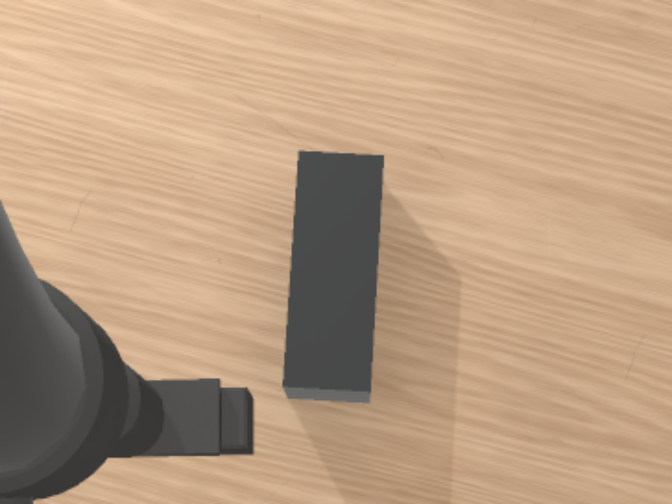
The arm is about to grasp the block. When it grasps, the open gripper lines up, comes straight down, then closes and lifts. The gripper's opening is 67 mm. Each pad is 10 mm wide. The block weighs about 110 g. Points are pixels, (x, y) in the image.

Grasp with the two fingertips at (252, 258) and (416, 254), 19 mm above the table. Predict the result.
It's held firmly, and lifts cleanly.
